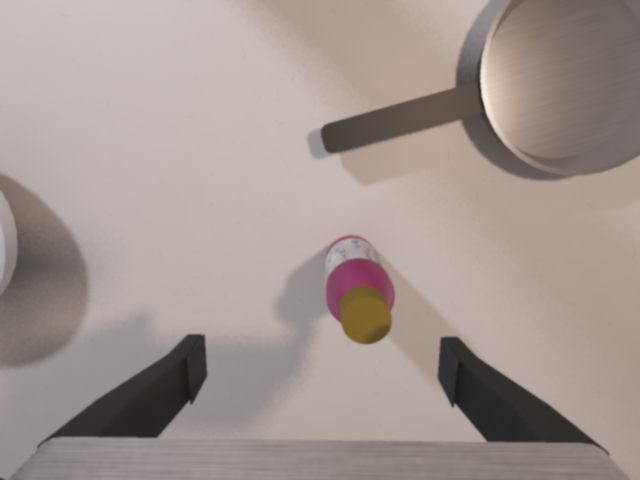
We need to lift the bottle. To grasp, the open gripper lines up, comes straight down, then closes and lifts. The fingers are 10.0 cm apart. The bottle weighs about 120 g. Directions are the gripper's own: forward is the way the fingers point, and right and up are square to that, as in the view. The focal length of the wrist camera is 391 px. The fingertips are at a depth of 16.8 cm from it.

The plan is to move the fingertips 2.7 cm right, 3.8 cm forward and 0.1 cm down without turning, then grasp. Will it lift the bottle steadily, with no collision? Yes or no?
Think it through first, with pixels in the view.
Open fingertips: [279, 320] and [469, 322]
Their height above the table: 13.4 cm
Way in: clear.
Between the pads: nothing. They close 0.8 cm short of it.
Answer: No

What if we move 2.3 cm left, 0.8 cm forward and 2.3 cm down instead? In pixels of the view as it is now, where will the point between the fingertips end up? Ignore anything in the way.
[273, 392]

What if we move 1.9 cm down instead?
[322, 396]

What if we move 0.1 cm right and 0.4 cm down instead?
[324, 365]

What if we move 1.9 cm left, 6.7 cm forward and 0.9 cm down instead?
[291, 313]

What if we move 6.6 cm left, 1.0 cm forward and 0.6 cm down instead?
[179, 356]

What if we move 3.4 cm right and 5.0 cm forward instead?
[383, 311]

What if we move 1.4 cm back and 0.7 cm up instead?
[322, 357]

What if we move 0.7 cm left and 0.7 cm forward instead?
[305, 347]
